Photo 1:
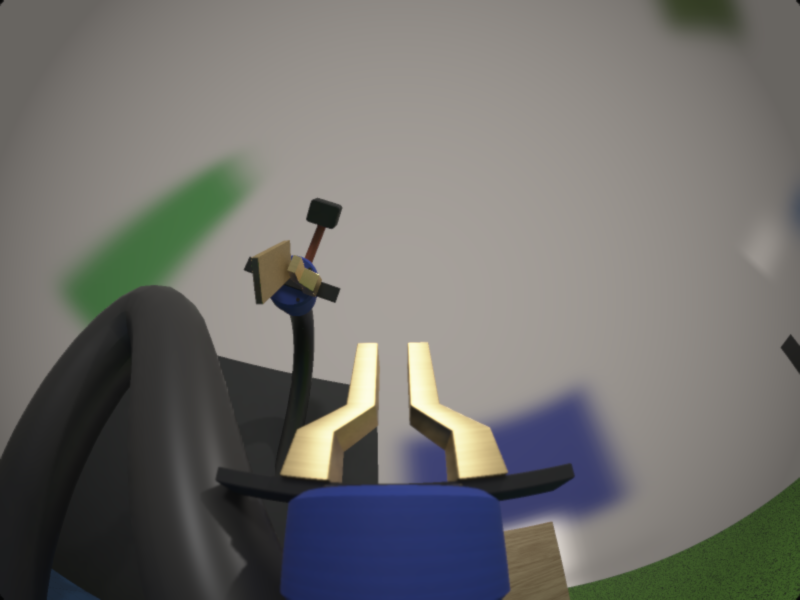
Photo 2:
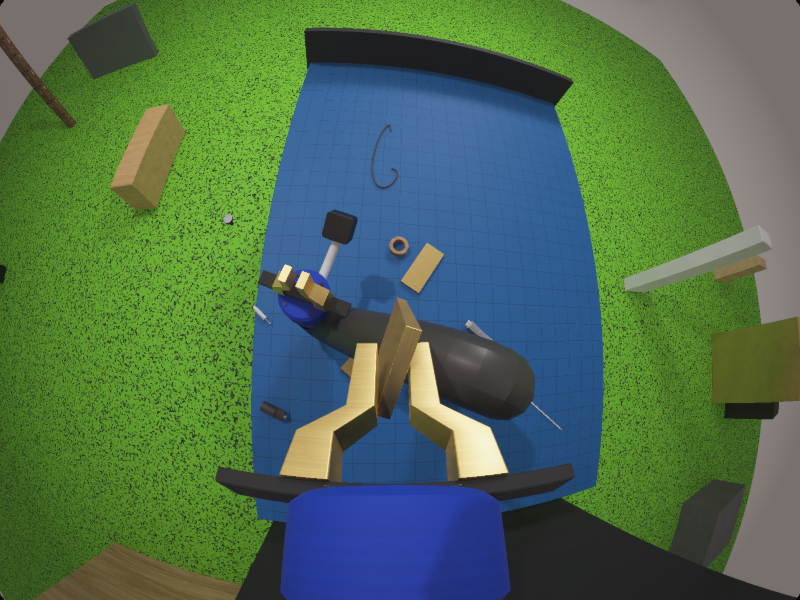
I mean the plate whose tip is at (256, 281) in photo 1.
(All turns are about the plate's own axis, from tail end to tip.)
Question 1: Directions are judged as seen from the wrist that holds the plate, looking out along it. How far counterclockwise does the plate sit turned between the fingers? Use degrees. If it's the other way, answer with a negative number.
-19
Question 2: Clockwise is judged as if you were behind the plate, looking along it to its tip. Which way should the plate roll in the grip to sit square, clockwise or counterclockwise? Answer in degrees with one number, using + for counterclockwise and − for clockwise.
+19
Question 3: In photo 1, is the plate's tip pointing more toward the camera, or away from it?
Toward
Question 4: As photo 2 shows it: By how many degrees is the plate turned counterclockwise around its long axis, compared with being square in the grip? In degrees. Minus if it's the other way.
-19
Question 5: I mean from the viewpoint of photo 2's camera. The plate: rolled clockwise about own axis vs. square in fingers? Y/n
Yes
